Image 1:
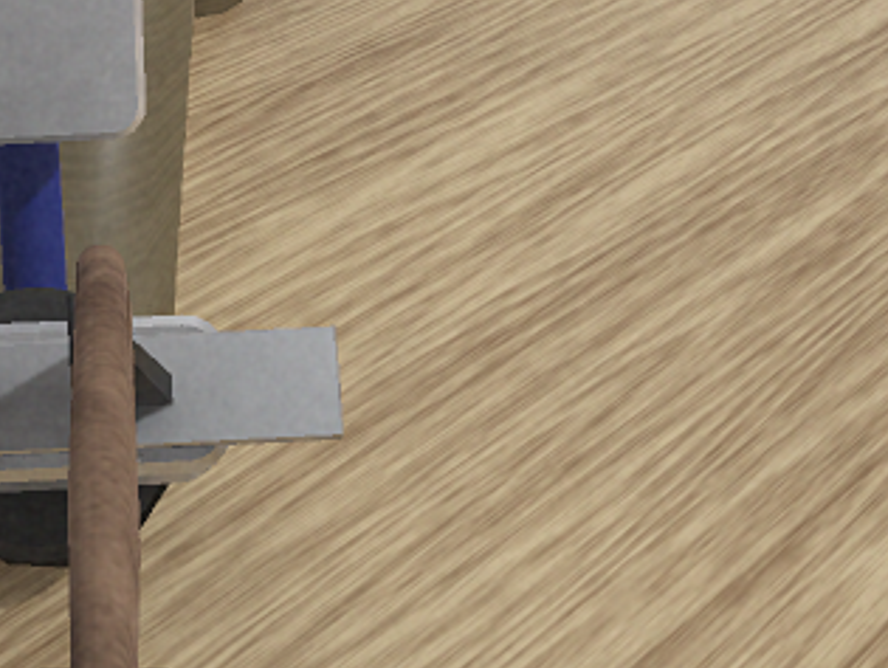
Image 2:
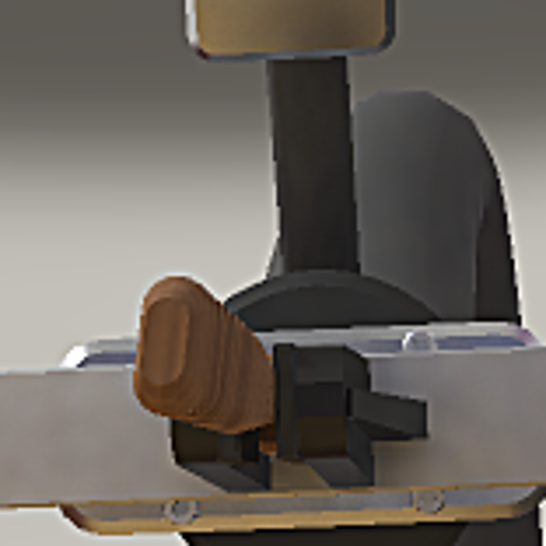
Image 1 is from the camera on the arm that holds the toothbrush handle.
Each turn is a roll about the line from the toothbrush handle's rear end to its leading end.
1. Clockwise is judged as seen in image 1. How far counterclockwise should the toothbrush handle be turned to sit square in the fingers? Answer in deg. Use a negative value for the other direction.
-9
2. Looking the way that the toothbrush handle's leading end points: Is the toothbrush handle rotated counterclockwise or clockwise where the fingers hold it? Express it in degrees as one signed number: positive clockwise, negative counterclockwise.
-9
